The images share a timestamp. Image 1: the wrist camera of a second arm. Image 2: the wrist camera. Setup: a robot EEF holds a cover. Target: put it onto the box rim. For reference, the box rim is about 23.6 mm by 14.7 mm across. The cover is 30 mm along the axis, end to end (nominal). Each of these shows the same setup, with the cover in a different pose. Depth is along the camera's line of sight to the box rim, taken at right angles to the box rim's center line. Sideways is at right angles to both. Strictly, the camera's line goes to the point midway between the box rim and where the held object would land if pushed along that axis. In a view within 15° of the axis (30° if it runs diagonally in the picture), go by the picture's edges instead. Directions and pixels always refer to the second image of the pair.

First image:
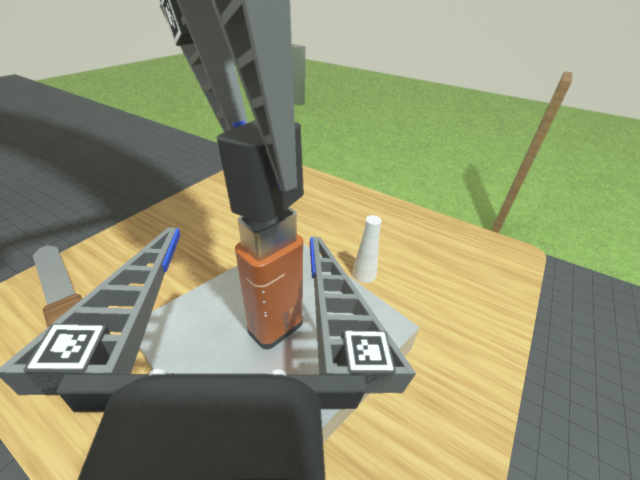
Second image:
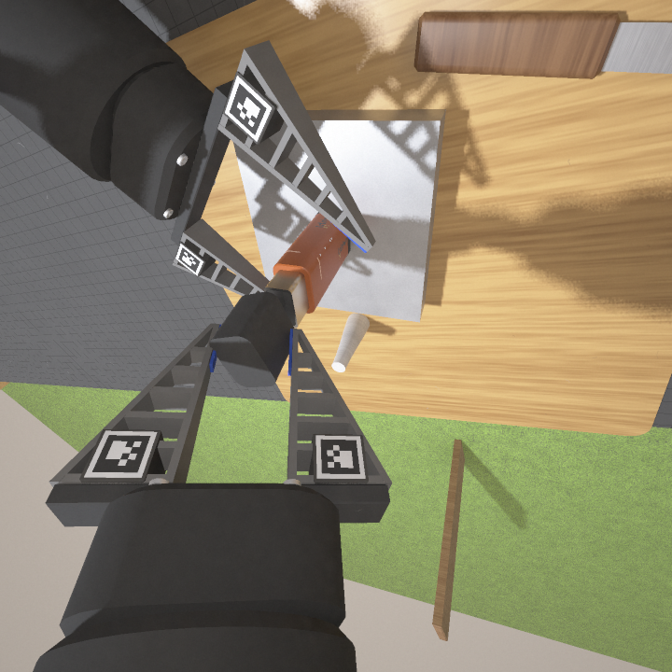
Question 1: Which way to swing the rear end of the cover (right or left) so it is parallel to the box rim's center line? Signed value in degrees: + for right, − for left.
-4
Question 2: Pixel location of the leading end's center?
(269, 318)
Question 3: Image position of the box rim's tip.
(281, 308)
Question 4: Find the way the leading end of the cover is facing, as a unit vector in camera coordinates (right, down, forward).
[0.24, -0.67, 0.70]
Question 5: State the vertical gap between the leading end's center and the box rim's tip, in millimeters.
8.8

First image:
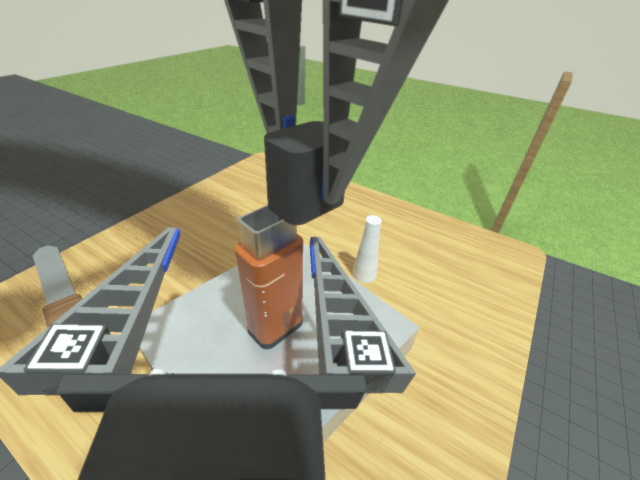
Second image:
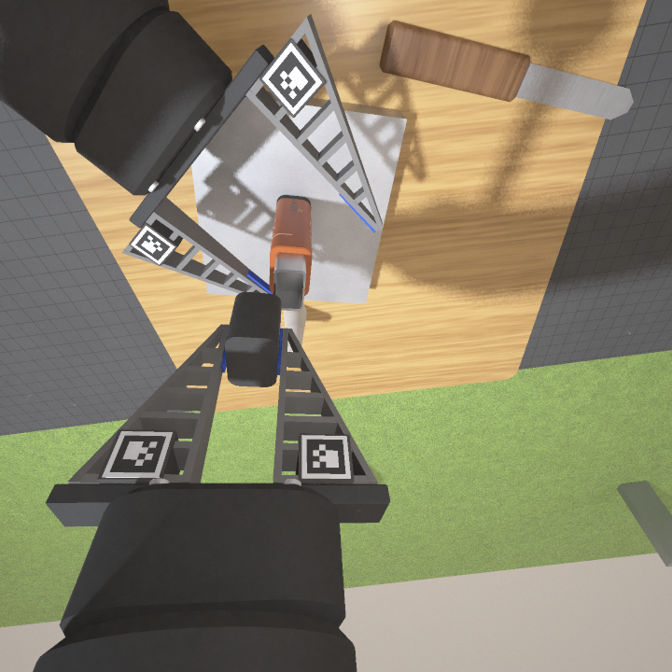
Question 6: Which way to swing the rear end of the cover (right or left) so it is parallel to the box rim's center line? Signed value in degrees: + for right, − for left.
0
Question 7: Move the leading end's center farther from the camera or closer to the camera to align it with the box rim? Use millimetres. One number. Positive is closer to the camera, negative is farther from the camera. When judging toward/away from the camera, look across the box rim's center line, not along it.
11.4
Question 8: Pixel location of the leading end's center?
(258, 317)
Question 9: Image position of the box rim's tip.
(289, 291)
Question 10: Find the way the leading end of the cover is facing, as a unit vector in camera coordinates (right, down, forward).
[-0.07, -0.68, 0.73]
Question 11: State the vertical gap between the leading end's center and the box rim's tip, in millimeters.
8.5
